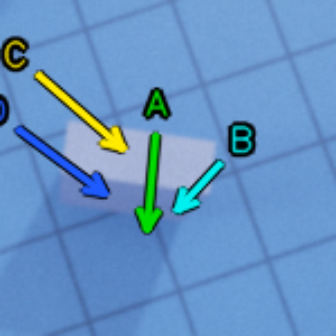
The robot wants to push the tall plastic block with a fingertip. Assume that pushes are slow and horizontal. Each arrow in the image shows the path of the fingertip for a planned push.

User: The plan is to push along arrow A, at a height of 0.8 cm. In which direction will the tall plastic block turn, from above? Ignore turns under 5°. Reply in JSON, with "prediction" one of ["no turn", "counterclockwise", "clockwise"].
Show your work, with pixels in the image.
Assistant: The push goes from (155, 135) to (147, 228).
In the image, it goes mostly down.
The center of mass is at (130, 175). Projected to the push's height, it's at (124, 188).
The push's line passes right of the center of mass.
Pushing down, right of the center of mass, turns it clockwise.
Answer: {"prediction": "clockwise"}
